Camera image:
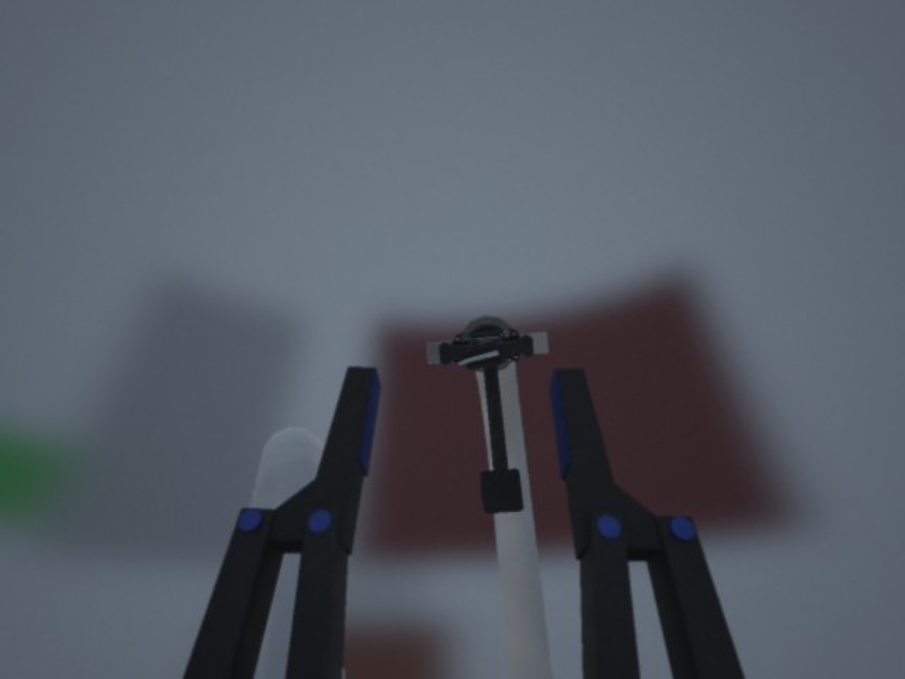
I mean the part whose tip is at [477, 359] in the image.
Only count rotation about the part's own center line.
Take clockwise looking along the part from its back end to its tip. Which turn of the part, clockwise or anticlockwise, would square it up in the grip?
anticlockwise
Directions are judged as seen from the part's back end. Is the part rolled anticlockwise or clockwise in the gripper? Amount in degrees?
clockwise, 10.5°
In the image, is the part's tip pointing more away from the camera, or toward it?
toward
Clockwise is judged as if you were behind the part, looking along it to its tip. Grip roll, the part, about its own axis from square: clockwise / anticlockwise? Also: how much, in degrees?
clockwise, 10.5°
